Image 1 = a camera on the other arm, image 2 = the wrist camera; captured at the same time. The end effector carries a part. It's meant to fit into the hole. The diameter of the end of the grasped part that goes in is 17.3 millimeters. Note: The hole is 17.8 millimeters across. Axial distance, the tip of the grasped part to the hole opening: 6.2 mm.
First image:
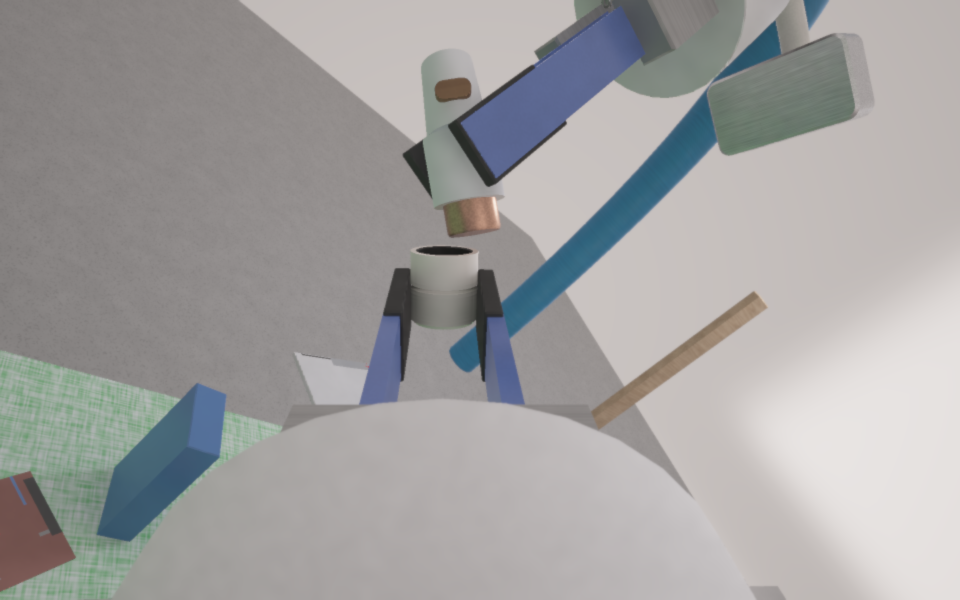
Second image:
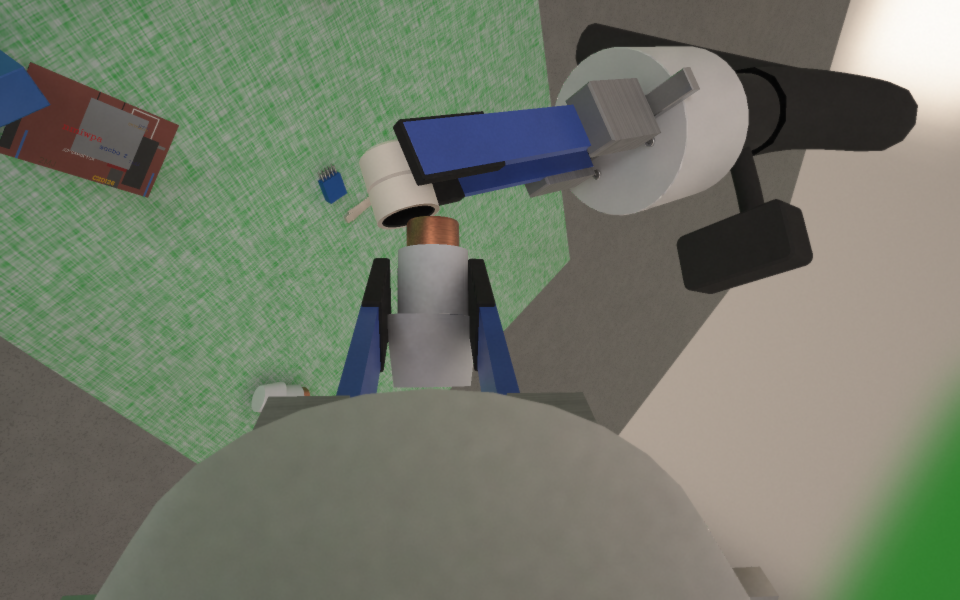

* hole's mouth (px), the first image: (444, 250)
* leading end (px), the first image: (474, 233)
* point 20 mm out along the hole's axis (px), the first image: (445, 188)
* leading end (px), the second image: (433, 222)
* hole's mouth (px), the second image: (408, 216)
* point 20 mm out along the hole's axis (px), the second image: (425, 271)
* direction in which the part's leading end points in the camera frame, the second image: [-0.01, -0.99, 0.12]
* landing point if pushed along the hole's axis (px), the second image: (427, 205)
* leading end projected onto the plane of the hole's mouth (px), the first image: (474, 252)
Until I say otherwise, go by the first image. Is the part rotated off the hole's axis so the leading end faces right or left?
right
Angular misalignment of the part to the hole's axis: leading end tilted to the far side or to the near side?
near side
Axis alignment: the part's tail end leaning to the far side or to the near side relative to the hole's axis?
far side
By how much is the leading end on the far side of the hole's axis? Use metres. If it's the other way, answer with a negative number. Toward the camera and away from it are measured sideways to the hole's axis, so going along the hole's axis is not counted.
-0.002
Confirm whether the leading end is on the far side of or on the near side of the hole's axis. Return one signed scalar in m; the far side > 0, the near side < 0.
-0.002
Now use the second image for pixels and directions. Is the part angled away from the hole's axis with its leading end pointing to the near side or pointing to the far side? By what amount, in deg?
near side, 1 degree
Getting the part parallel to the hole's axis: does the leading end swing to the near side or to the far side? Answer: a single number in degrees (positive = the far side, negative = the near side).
+1
